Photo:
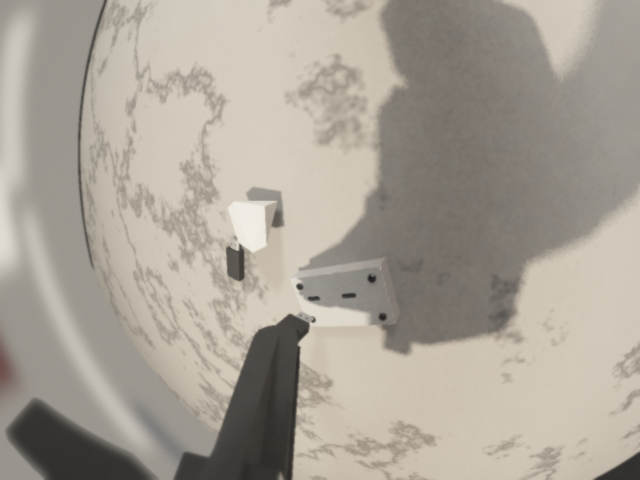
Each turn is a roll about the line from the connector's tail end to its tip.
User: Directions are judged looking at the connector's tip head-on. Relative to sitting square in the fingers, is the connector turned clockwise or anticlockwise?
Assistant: anticlockwise
